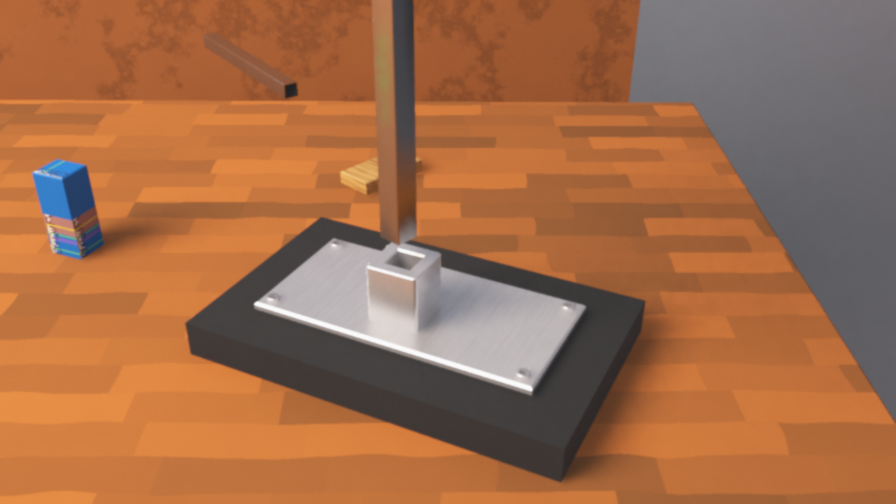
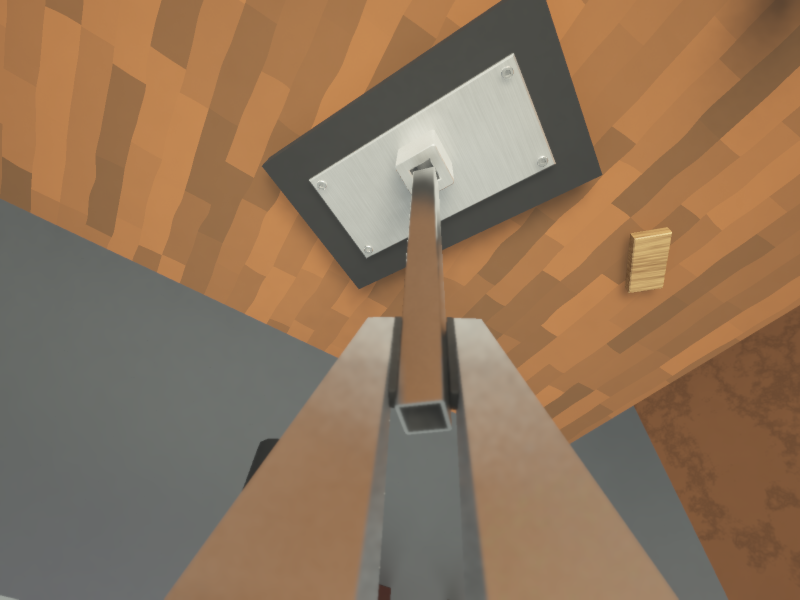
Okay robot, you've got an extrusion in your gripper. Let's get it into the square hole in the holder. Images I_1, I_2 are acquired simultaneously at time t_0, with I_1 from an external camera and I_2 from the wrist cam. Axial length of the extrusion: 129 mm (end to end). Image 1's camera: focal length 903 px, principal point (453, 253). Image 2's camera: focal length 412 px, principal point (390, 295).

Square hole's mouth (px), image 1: (403, 259)
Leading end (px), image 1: (398, 236)
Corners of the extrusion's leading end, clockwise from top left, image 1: (379, 236), (399, 226), (417, 235), (398, 245)
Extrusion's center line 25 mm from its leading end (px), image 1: (397, 175)
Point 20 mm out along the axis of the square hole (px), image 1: (402, 212)
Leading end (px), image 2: (425, 179)
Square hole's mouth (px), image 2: (424, 174)
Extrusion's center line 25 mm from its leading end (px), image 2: (425, 203)
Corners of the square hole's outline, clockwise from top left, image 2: (409, 170), (429, 159), (440, 178), (420, 189)
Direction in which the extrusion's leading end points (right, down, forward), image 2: [0.07, -0.60, 0.80]
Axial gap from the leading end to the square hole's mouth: 10.4 mm
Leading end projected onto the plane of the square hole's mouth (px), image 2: (425, 171)
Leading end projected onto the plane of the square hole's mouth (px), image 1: (399, 260)
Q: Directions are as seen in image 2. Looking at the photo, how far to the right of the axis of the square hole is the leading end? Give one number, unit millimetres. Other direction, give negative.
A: 0.5
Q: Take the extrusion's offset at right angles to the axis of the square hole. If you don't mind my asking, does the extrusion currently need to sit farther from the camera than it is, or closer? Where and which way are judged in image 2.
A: farther
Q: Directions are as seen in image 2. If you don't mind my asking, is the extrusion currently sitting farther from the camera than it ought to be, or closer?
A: closer
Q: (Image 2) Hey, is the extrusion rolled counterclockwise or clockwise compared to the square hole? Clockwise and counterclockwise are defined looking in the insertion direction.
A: Clockwise
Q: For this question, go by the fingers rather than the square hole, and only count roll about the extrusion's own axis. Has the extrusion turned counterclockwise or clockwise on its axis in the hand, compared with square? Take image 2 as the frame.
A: Counterclockwise
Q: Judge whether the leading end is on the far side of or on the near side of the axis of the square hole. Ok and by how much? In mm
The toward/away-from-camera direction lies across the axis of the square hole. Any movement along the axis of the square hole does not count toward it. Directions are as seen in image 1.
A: Near side, 0.5 mm
